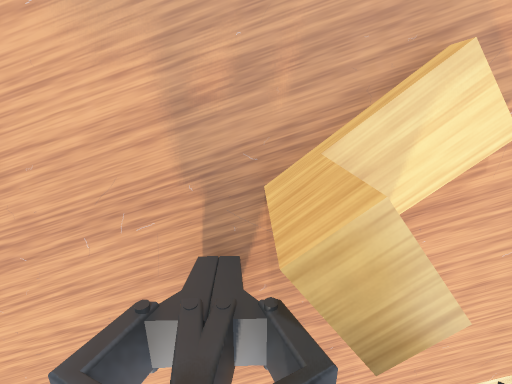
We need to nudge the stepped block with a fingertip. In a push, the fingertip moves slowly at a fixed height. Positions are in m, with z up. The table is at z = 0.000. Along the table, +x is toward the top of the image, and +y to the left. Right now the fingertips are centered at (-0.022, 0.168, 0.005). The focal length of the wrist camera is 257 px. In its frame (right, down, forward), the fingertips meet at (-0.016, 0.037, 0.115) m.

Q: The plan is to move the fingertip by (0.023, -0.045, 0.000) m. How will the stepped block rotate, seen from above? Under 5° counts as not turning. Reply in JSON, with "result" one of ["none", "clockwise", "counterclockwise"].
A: {"result": "counterclockwise"}
